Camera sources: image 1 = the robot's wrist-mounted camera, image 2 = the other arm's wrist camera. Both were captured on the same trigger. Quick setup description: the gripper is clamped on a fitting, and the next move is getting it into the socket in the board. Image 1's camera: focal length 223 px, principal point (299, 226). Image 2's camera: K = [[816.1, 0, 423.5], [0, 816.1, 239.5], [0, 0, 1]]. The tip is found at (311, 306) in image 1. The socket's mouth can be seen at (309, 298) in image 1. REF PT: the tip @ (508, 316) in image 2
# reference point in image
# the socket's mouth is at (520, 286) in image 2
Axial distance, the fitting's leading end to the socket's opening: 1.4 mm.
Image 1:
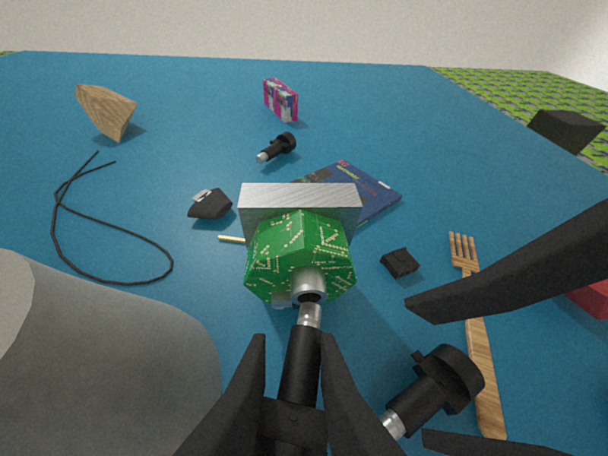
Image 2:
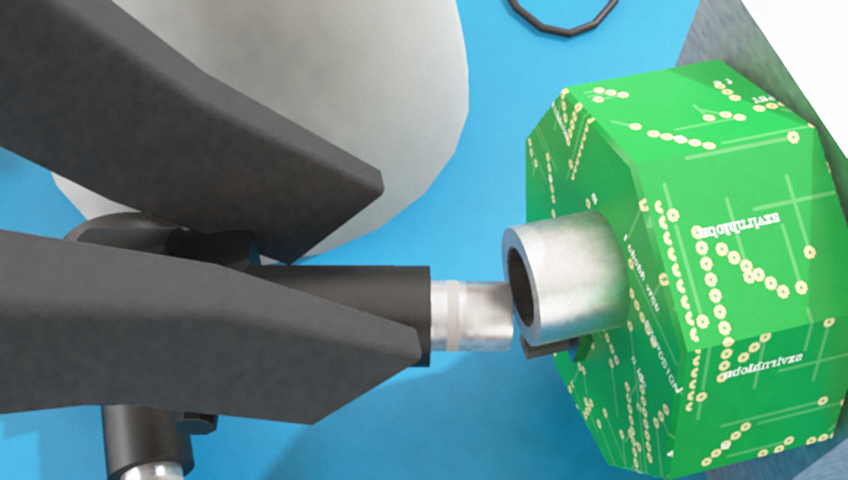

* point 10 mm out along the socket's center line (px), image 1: (311, 321)
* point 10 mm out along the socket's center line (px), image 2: (448, 302)
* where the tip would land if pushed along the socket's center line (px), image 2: (518, 314)
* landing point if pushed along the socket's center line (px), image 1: (310, 303)

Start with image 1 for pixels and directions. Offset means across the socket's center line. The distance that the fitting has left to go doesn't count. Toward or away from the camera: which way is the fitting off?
Away from the camera

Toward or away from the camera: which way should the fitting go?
Toward the camera

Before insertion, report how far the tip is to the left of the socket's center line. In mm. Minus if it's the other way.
-0.6

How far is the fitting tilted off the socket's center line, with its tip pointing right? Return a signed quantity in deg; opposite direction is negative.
13

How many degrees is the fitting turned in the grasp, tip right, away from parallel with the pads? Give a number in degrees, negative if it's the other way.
11

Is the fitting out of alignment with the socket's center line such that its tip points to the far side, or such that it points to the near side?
far side

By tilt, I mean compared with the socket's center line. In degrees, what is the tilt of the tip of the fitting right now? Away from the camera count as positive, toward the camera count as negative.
+2°

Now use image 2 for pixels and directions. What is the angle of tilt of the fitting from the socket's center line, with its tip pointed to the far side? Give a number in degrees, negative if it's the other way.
-6

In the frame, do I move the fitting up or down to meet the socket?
up

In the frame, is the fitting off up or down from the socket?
down
